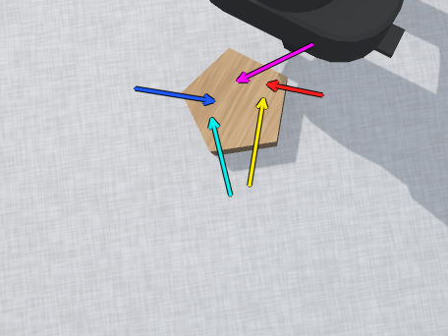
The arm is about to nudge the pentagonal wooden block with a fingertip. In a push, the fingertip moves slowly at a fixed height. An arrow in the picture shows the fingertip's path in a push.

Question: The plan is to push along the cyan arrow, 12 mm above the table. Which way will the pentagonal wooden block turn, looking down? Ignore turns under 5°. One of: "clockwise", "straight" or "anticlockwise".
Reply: clockwise

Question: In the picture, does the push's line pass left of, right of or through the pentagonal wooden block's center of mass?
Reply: Left of it

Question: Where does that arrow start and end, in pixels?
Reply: From (230, 194) to (212, 119)
